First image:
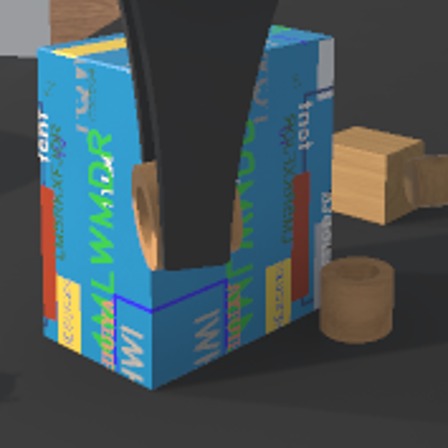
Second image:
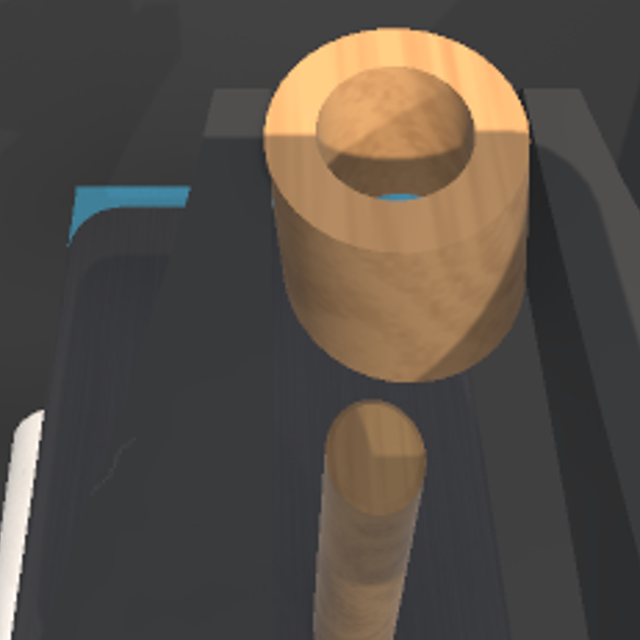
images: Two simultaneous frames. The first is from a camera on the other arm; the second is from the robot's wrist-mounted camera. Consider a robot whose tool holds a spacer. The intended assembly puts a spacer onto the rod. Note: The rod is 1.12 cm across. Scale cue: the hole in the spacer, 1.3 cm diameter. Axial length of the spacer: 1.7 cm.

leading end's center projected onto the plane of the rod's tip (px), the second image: (376, 455)
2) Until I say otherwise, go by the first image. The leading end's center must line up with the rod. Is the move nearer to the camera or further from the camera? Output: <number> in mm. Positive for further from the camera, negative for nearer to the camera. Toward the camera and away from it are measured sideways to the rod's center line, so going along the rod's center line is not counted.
+0.1
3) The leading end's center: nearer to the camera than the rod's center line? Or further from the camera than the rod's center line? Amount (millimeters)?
nearer, 0.1 mm
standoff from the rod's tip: 40.8 mm
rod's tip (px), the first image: (410, 183)
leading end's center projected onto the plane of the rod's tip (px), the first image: (410, 181)
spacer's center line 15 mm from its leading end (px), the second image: (395, 147)
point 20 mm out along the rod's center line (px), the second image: (387, 365)
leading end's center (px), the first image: (227, 199)
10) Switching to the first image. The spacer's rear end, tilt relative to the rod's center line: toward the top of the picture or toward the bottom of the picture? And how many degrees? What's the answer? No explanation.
down, 6.6 degrees
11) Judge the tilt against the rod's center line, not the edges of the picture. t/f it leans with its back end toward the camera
true
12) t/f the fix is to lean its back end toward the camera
false
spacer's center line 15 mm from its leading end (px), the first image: (155, 215)
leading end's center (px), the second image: (402, 259)
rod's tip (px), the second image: (375, 452)
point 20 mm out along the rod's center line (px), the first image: (323, 191)
